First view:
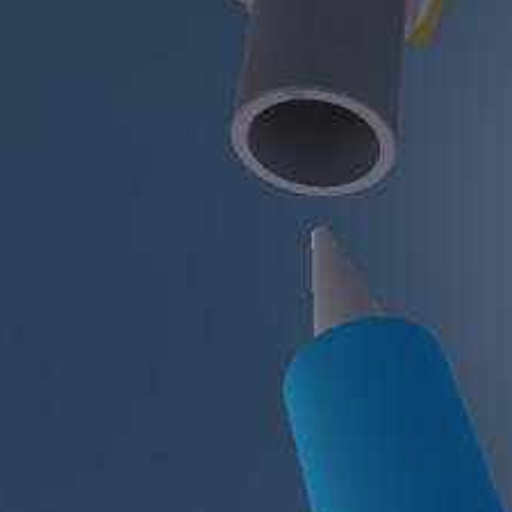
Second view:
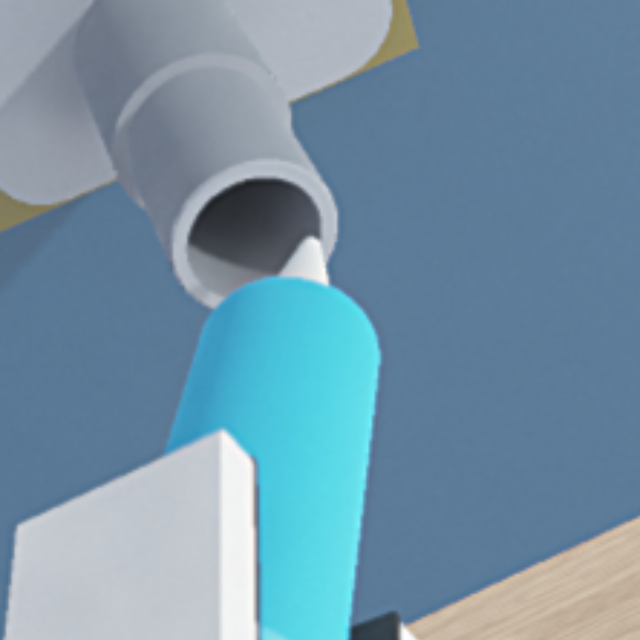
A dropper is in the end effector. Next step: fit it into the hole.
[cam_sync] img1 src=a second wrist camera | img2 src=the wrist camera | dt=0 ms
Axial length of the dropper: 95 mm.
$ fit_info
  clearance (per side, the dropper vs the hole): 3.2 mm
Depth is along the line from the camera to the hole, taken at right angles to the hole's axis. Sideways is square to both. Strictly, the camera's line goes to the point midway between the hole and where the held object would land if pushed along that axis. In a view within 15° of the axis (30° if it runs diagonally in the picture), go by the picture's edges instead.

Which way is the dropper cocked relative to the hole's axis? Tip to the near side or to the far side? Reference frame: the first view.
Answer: Far side
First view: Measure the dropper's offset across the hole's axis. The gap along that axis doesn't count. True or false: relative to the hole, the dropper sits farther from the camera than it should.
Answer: True
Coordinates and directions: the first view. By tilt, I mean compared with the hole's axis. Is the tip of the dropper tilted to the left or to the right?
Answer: The tip is tilted to the left.
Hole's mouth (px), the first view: (314, 144)
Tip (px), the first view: (320, 233)
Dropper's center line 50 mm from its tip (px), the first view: (401, 491)
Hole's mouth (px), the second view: (254, 239)
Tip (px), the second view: (310, 246)
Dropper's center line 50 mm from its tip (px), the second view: (269, 443)
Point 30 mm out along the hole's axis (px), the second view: (316, 359)
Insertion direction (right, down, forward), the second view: [-0.10, -0.61, 0.79]
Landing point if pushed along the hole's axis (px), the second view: (287, 205)
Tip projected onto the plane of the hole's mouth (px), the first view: (327, 173)
